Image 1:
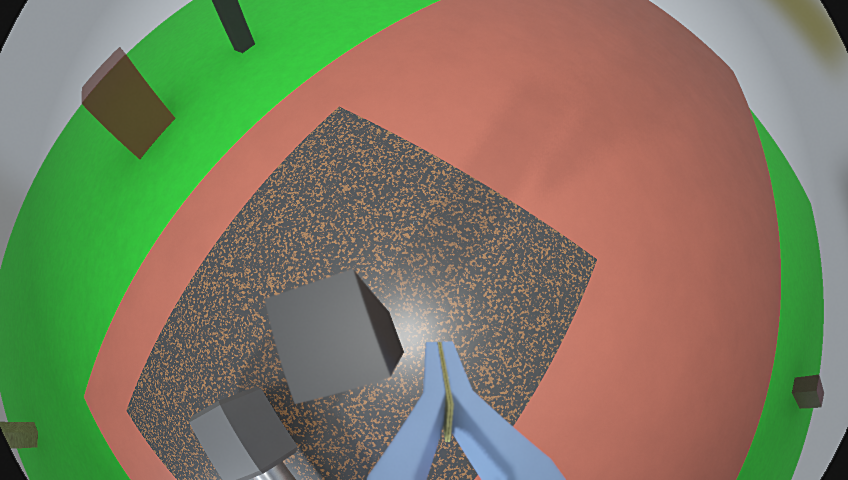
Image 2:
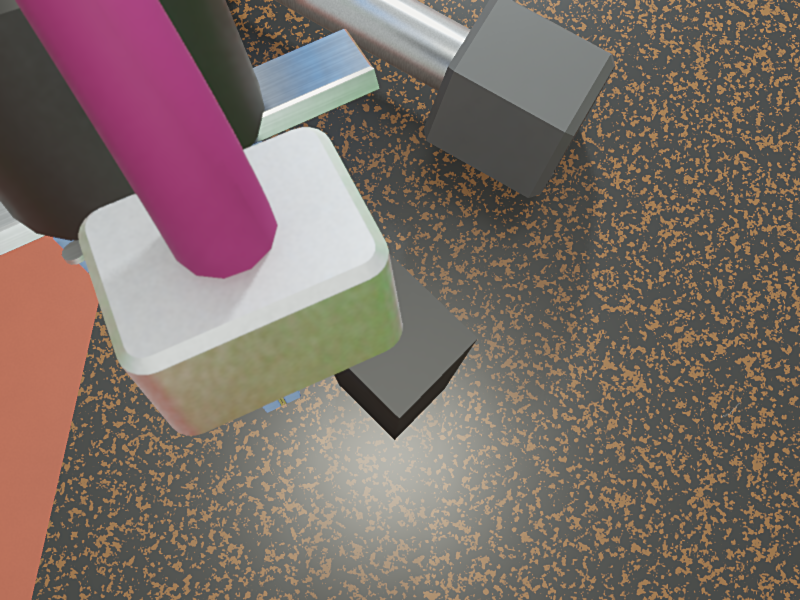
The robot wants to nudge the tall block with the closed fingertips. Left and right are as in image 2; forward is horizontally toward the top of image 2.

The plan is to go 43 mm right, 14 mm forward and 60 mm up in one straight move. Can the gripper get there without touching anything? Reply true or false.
false
